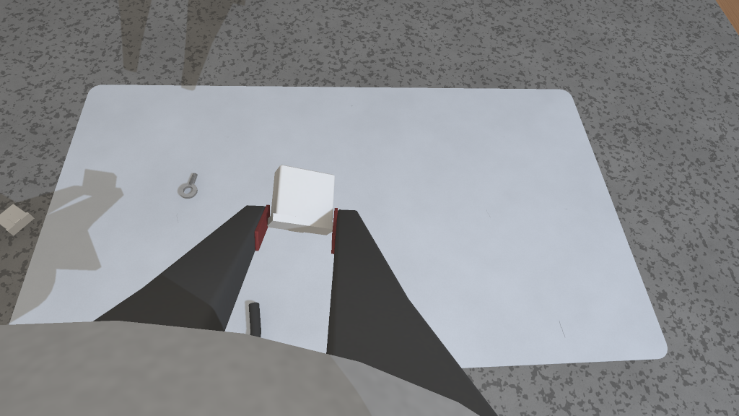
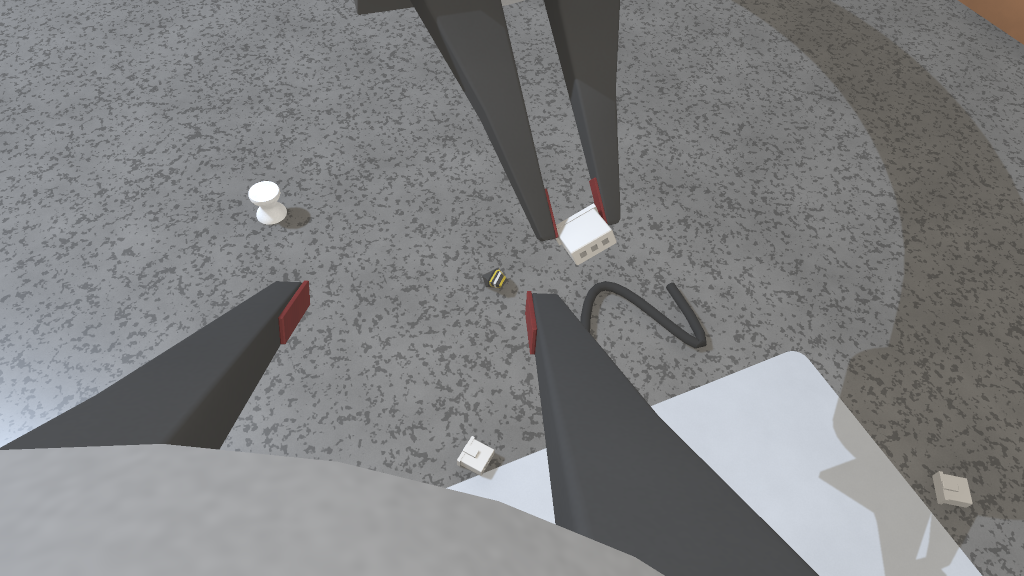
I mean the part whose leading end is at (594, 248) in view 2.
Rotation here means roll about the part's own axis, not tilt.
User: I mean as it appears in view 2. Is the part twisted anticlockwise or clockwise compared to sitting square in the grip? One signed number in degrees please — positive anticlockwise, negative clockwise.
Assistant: 21
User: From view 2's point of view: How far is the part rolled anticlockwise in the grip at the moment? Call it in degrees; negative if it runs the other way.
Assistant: 21
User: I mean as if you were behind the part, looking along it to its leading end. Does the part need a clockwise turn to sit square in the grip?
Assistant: no
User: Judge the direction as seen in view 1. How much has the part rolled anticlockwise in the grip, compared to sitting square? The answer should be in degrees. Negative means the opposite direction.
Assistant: -21
